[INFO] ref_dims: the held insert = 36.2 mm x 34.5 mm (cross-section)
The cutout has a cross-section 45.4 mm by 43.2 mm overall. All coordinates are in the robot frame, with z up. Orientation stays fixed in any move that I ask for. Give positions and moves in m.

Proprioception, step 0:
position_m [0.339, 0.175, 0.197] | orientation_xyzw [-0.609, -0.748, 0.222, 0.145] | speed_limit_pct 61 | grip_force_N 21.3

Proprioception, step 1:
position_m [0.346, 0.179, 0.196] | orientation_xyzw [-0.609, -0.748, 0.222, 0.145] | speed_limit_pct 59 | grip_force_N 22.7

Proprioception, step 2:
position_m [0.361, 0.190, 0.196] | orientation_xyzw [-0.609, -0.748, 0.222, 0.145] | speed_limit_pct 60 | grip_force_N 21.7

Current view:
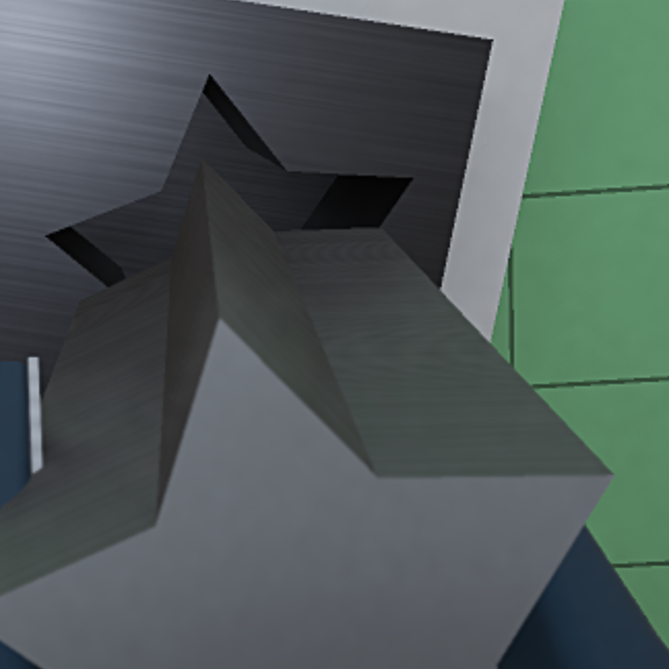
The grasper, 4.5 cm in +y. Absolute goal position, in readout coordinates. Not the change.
[0.361, 0.235, 0.196]
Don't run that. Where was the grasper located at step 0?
[0.339, 0.175, 0.197]
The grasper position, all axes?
[0.361, 0.190, 0.196]
